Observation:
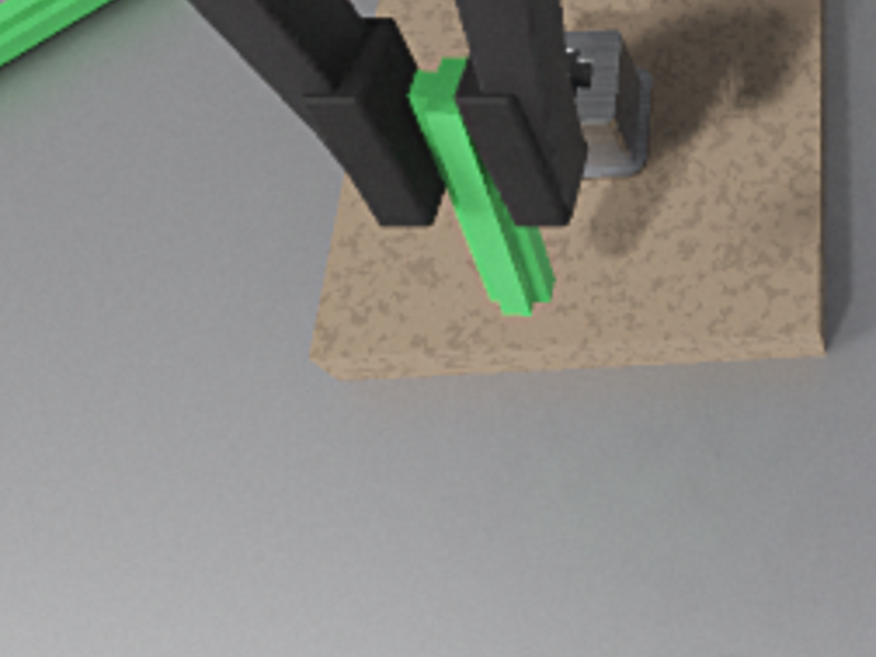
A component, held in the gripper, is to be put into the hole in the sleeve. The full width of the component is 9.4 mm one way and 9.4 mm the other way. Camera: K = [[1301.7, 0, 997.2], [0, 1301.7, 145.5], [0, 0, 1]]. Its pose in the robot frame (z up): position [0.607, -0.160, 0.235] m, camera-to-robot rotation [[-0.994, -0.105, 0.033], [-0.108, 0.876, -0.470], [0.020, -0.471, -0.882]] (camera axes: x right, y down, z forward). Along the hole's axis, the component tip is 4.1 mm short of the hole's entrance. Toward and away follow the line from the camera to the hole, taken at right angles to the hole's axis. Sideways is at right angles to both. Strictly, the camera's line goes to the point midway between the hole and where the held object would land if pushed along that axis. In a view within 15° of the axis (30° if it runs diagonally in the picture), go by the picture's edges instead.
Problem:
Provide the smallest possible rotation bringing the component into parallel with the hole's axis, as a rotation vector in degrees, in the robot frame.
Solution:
[-9, 4, 0]
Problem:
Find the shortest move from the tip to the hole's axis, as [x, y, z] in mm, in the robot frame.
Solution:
[6.3, -42.6, 0.0]
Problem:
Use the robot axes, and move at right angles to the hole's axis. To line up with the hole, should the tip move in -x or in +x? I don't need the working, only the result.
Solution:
+x
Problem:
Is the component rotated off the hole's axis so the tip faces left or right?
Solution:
Left
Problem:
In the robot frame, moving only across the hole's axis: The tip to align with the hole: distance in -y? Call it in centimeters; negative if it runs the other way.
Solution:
4.26
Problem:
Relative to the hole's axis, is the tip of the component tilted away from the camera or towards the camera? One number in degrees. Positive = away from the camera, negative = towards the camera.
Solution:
-4
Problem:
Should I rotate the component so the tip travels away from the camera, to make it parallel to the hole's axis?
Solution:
Yes
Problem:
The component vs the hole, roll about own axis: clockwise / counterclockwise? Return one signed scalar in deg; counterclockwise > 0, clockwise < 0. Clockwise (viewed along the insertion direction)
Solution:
-4
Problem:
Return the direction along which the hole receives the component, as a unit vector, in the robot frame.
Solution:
[0.00, 0.00, -1.00]
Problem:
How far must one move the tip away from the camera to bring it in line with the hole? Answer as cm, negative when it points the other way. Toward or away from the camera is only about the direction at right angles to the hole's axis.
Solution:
3.57
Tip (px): (523, 289)
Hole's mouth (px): (561, 76)
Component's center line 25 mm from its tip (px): (492, 204)
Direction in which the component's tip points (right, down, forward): [-0.11, 0.59, 0.80]
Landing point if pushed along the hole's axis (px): (530, 298)
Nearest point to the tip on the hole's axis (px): (555, 64)
